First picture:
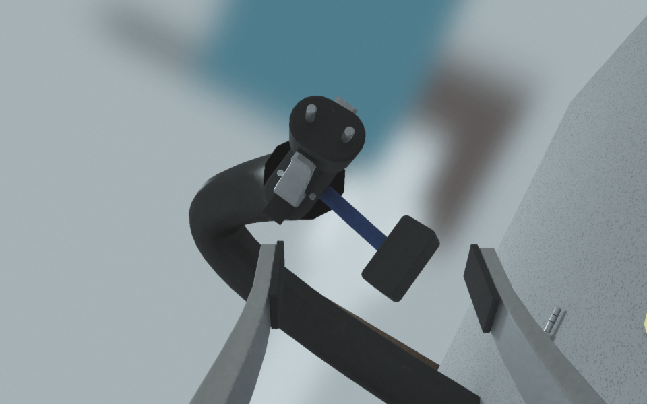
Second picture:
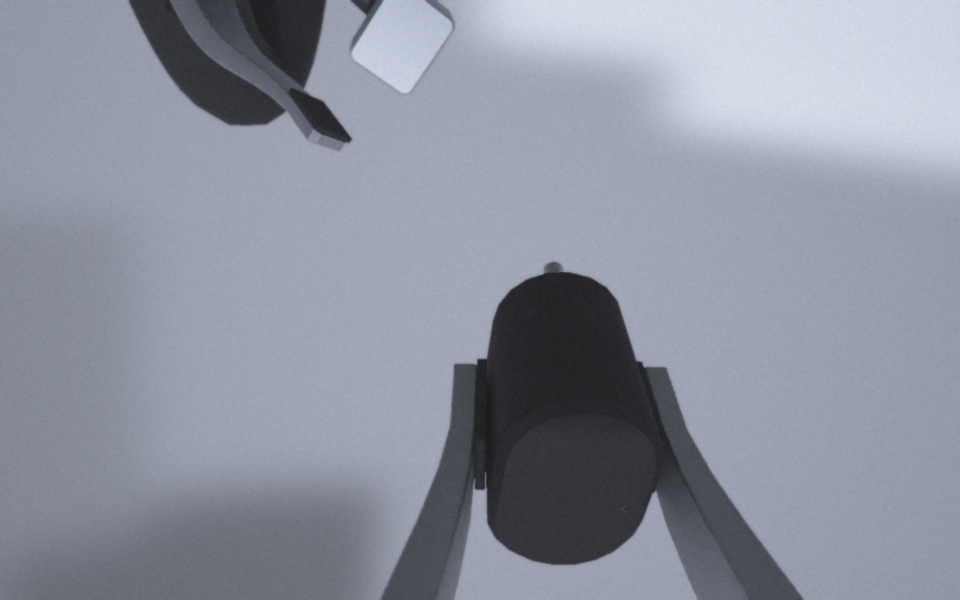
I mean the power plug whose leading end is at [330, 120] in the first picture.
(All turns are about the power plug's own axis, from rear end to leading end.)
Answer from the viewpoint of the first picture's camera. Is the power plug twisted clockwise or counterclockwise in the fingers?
Counterclockwise
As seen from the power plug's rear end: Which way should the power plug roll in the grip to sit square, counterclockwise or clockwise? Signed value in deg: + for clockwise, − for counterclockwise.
-6.3
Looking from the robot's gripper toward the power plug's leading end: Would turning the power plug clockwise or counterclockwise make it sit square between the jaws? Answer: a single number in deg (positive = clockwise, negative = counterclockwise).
-6.3
